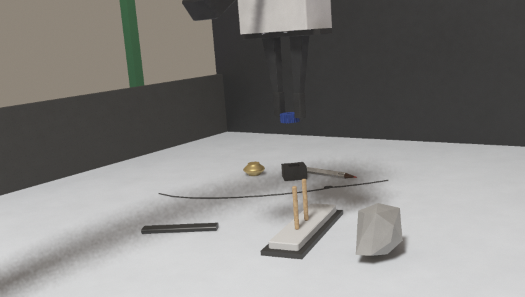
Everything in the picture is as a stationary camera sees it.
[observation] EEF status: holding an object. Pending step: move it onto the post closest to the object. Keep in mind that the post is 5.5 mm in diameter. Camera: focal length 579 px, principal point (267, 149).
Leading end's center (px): (290, 121)
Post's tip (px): (294, 186)
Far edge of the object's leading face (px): (290, 120)
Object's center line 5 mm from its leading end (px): (289, 117)
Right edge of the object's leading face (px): (298, 121)
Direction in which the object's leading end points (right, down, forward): [0.07, 0.98, 0.20]
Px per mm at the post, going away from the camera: 0.2
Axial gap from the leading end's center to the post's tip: 74.6 mm
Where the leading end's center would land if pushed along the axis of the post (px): (294, 186)
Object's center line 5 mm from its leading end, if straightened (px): (289, 117)
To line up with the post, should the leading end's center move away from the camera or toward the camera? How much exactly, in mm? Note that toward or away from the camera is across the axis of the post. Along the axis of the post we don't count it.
Hard to tell from this view: probably between 10.0 mm toward and 8.0 mm away. A closer look or another angle would help.
